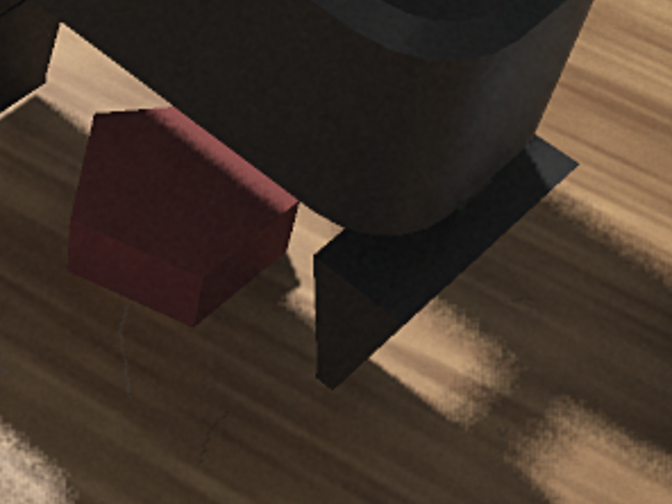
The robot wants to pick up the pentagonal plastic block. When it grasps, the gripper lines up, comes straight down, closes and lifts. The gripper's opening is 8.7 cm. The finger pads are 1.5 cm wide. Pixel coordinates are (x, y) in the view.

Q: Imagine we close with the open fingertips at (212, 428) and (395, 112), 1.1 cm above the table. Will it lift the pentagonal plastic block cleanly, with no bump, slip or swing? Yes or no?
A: No
